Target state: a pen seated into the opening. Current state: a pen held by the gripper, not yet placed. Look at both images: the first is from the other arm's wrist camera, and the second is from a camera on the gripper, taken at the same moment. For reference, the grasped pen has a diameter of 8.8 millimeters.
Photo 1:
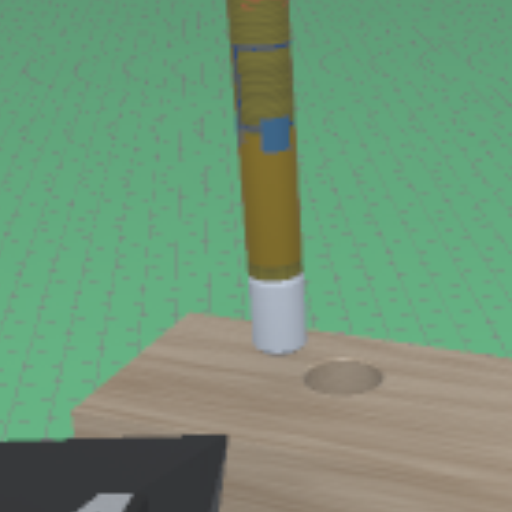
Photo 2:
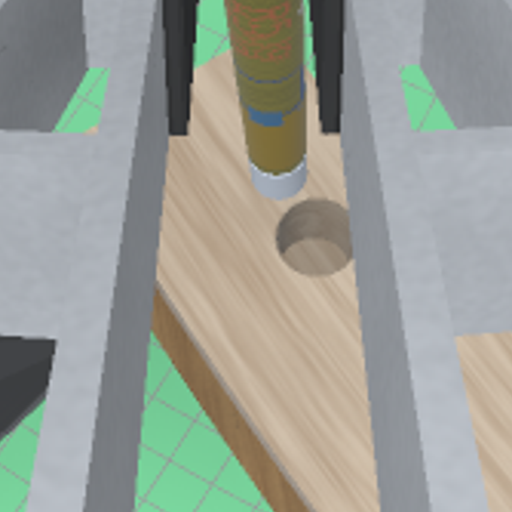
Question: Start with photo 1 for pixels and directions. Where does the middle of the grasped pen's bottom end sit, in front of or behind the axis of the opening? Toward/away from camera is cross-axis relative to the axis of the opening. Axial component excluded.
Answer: behind
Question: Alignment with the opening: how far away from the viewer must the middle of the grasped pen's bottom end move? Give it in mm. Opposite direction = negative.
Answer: -4
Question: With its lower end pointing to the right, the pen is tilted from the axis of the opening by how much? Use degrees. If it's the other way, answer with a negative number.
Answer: 1
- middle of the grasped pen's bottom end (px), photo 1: [280, 346]
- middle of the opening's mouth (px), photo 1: [343, 376]
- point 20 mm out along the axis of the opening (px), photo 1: [341, 261]
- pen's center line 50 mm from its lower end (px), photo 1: [259, 31]
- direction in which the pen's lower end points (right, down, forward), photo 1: [0.03, 0.87, 0.50]
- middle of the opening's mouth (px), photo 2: [317, 235]
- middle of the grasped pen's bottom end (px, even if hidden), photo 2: [279, 175]
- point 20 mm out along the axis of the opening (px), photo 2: [321, 199]
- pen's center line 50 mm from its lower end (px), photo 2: [267, 43]
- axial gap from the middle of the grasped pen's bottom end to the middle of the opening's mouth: 4 mm
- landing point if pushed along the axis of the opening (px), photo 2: [279, 182]
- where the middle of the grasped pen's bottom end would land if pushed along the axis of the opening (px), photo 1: [281, 366]
